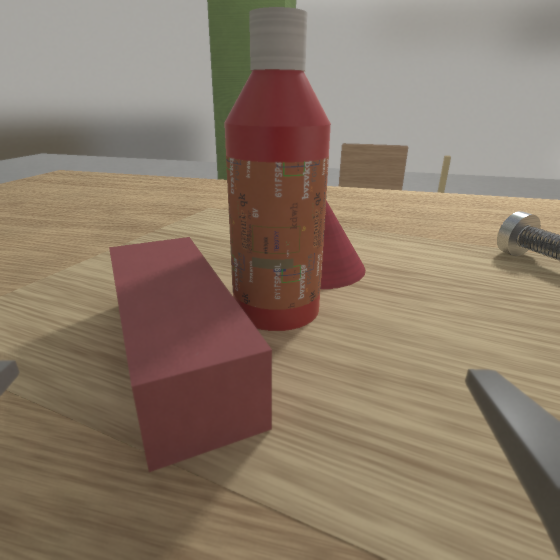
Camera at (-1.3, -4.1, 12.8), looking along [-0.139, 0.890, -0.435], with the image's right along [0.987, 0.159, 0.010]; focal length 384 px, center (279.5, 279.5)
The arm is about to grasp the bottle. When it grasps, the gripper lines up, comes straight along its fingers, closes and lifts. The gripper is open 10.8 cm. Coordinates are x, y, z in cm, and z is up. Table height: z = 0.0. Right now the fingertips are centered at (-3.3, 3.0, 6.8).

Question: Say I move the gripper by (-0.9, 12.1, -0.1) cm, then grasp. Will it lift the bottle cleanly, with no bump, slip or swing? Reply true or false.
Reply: false

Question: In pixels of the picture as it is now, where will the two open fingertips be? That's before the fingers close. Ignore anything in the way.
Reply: (180, 222) and (385, 225)

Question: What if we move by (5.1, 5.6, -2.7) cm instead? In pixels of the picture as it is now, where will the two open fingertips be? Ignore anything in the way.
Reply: (268, 345) and (552, 350)

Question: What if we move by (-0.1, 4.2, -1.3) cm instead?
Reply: (117, 320) and (424, 325)

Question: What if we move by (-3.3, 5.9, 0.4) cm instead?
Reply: (55, 253) and (335, 257)
